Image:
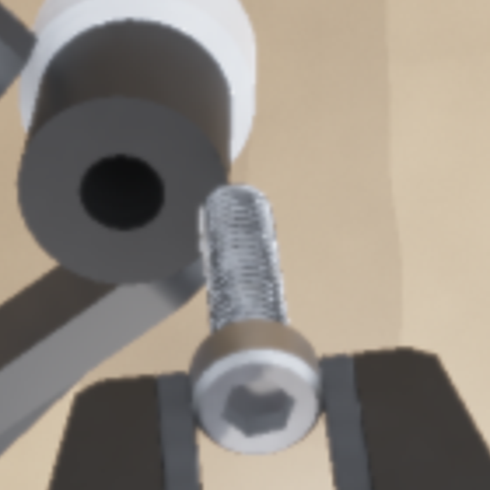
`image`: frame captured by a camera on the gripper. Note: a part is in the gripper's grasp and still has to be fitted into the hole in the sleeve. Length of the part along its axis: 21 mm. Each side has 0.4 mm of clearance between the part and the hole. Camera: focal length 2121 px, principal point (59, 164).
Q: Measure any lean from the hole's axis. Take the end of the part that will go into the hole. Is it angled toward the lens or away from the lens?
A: Toward the lens
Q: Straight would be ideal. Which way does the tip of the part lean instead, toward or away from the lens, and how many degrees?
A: Toward the lens, 4°
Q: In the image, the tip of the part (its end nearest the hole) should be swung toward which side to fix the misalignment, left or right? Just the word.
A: right
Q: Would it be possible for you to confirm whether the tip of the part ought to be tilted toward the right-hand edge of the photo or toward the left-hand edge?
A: It ought to be tilted toward the right-hand edge.
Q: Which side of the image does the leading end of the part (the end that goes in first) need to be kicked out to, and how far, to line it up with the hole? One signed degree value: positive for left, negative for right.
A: -5°
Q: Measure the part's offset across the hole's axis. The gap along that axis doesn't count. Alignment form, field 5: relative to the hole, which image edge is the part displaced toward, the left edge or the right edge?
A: Right edge
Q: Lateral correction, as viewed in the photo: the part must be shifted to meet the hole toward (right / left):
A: Left
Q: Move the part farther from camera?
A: Yes
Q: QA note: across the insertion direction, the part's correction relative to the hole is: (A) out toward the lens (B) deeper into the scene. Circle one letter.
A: B
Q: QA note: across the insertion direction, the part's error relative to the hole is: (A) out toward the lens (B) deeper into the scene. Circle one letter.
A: A
